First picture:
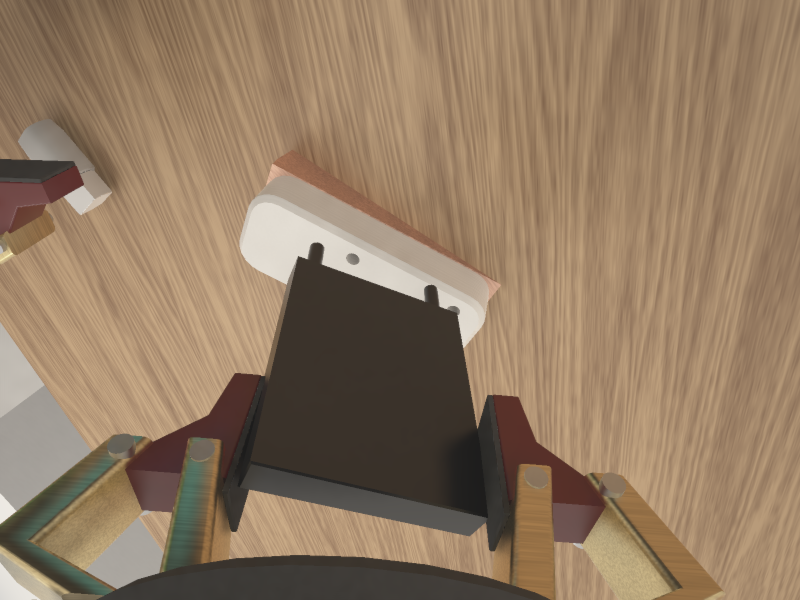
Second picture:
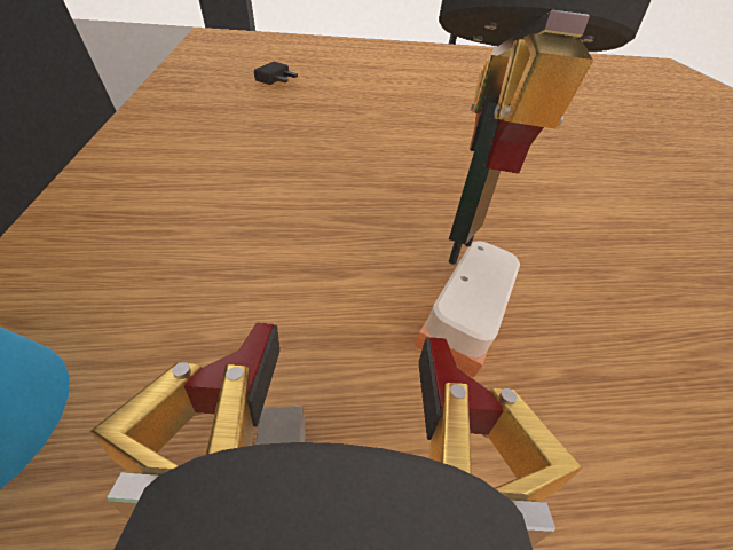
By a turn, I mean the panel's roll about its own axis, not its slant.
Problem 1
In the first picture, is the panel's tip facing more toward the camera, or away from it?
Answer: Away
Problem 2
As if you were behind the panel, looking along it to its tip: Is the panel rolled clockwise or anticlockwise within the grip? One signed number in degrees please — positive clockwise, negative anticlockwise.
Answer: 20.5
